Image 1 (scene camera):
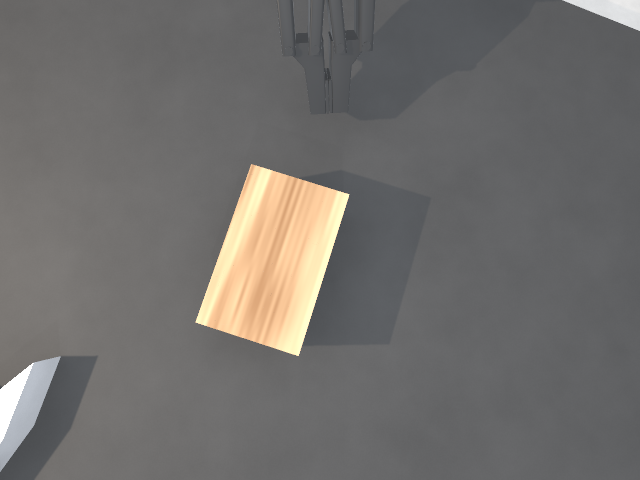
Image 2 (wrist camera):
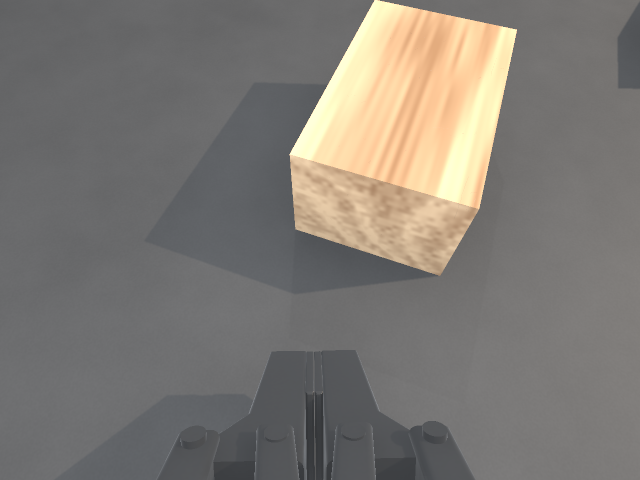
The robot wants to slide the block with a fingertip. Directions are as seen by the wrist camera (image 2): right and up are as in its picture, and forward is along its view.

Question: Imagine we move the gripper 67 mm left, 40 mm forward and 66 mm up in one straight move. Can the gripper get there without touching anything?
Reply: Yes

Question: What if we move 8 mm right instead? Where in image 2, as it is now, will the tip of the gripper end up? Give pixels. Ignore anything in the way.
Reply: (343, 389)
